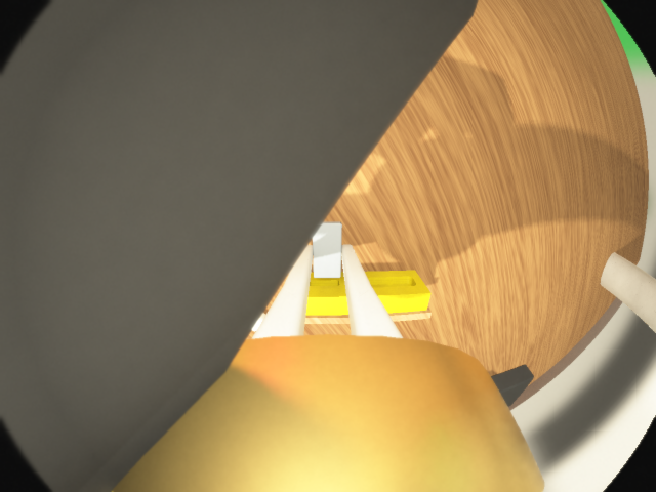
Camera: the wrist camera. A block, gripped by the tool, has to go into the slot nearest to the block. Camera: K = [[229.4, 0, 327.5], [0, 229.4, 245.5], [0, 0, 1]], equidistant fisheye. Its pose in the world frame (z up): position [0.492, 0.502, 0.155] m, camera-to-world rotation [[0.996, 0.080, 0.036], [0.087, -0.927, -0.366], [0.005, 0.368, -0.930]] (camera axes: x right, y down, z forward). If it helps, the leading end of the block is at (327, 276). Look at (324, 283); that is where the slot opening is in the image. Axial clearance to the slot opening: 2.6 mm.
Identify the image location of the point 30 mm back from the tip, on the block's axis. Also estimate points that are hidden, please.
(327, 230)
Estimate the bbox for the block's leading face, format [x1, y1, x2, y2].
[314, 274, 339, 277]
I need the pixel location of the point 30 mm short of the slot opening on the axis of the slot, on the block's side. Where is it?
(323, 236)
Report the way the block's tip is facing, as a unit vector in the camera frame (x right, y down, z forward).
[0.00, 0.93, 0.37]
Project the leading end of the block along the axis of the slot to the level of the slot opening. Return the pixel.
(327, 280)
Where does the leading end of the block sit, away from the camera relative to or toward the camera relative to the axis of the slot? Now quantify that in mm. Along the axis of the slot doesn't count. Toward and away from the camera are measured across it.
away, 3.7 mm
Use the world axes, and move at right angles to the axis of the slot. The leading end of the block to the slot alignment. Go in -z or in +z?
+z
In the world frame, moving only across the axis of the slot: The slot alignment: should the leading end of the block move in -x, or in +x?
-x
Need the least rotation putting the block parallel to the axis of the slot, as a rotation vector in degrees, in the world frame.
[0, 0, 0]
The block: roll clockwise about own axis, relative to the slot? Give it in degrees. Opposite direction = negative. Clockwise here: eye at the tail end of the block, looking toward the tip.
0
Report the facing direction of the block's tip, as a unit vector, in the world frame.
[0.09, -1.00, 0.00]
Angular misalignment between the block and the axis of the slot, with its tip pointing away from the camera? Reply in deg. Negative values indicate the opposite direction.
0
